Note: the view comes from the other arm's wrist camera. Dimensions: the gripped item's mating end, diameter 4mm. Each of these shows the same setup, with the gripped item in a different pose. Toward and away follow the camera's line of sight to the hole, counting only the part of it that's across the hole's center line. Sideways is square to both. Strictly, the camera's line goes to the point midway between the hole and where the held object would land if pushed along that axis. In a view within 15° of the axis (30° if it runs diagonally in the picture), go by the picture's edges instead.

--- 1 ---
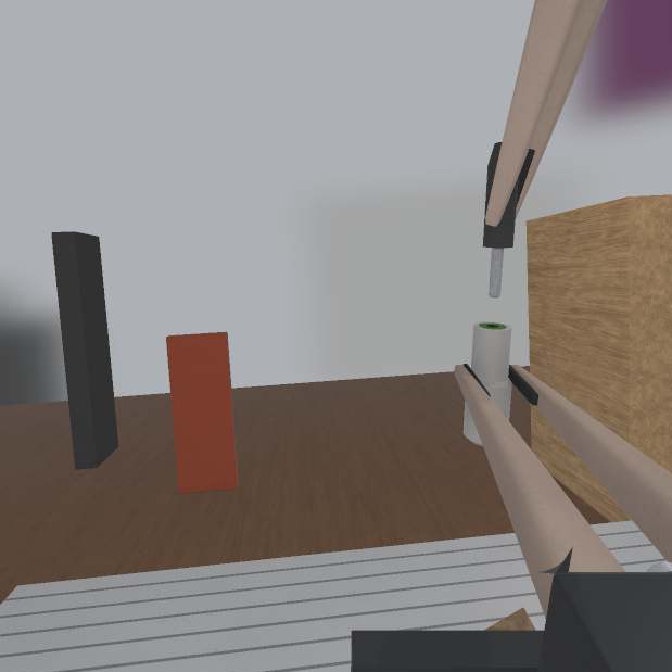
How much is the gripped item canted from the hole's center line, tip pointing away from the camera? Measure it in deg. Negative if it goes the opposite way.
0
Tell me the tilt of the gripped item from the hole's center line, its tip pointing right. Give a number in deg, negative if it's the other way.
0
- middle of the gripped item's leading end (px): (494, 297)

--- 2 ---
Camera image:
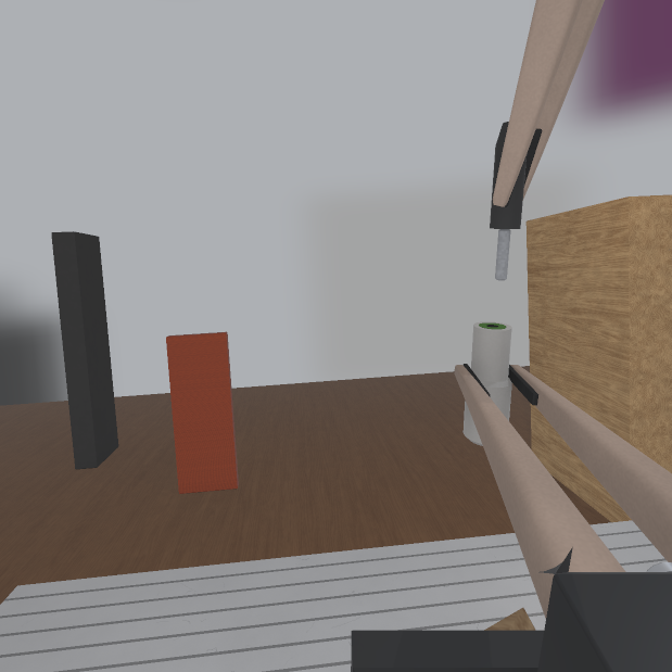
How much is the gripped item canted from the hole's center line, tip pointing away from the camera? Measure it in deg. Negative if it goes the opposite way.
-1
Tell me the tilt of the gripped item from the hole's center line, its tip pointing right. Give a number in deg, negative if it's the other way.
0
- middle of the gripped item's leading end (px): (500, 280)

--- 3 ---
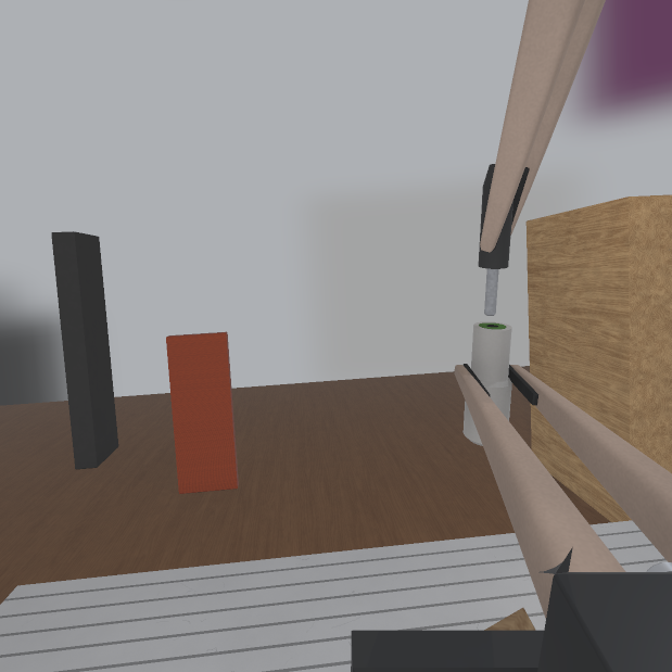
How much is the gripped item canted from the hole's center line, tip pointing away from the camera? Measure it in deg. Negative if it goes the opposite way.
4
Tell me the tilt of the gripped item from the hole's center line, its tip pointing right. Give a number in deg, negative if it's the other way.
0
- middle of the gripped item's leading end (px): (489, 315)

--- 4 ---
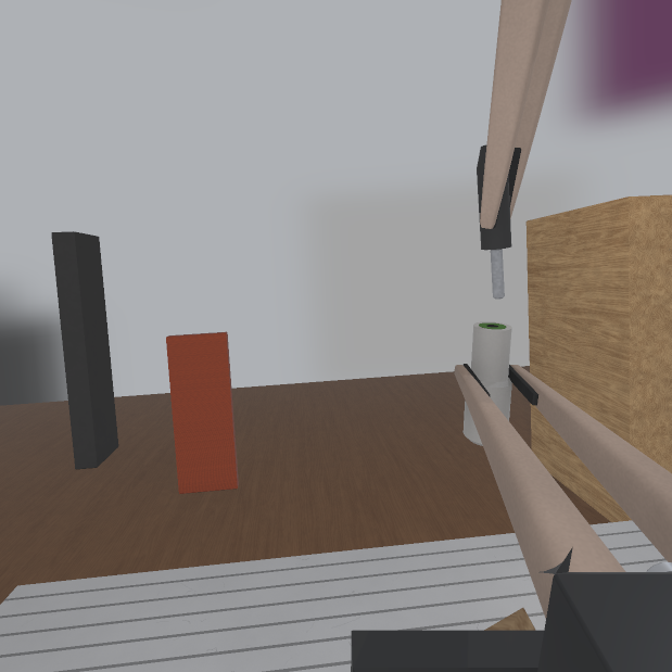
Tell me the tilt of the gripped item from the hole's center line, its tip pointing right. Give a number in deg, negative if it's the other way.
6
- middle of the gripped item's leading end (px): (498, 298)

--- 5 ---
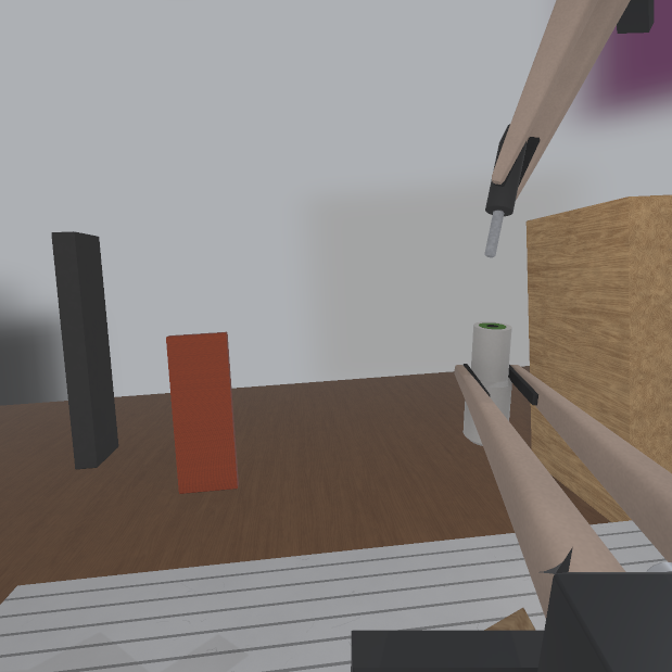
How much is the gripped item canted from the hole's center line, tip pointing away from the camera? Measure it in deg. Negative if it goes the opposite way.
-22
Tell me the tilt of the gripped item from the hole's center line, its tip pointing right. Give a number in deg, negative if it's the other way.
-7
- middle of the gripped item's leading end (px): (489, 256)

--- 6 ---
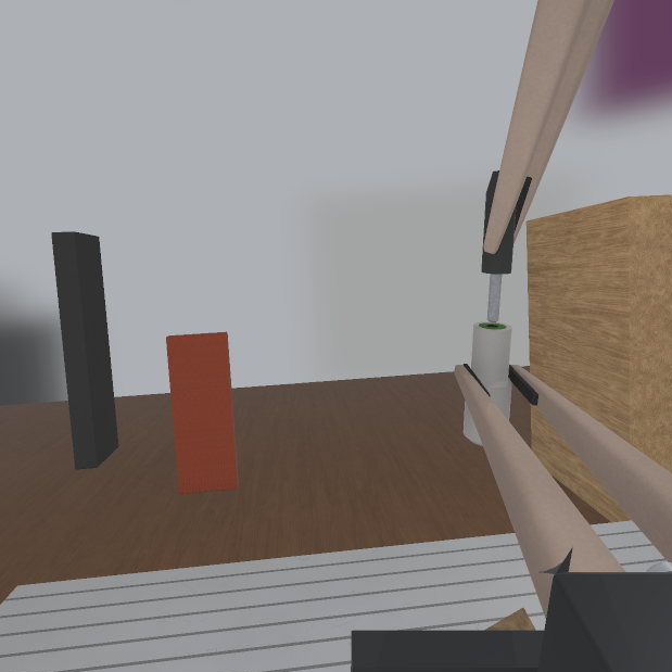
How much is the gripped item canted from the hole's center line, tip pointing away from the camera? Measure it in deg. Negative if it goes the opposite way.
0
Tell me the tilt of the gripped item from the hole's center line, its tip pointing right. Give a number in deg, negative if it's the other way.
0
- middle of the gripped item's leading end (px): (492, 321)

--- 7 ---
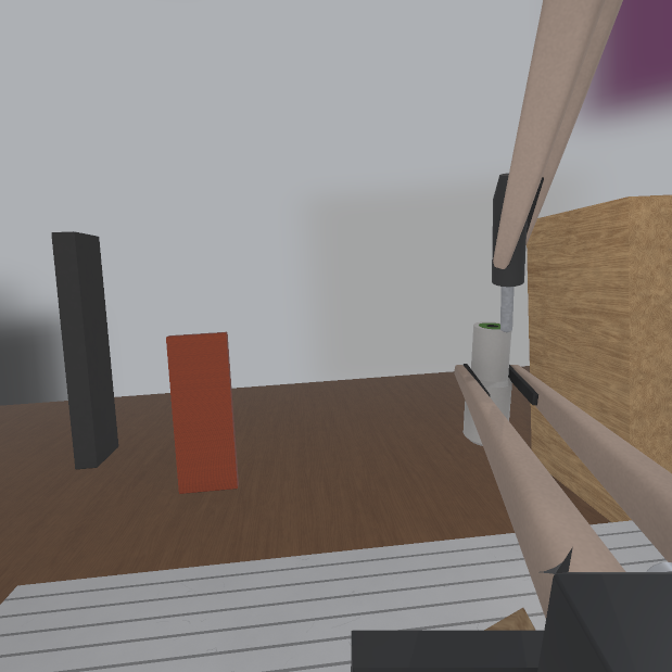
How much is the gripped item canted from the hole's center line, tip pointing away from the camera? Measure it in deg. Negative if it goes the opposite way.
11
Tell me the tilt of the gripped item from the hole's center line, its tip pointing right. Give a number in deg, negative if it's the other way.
2
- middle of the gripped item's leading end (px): (506, 330)

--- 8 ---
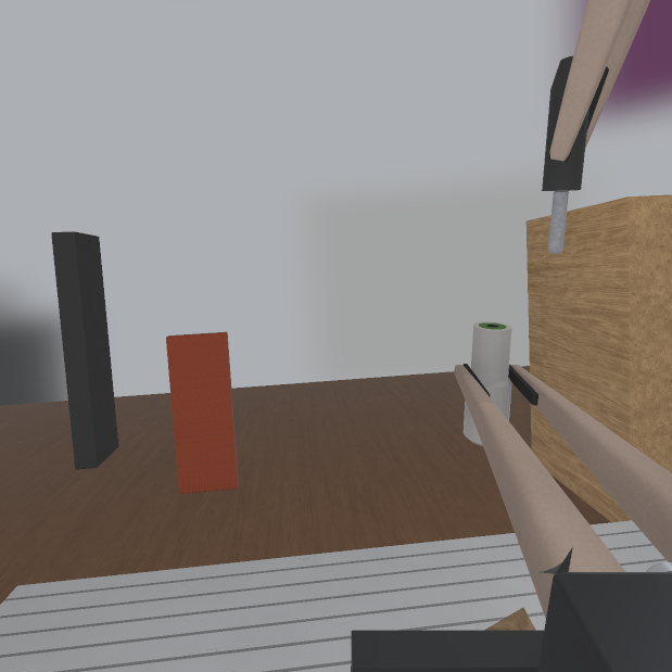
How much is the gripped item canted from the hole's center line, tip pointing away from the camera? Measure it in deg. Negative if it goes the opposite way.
0
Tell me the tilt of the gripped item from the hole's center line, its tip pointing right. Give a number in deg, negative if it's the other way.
0
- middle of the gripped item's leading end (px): (555, 252)
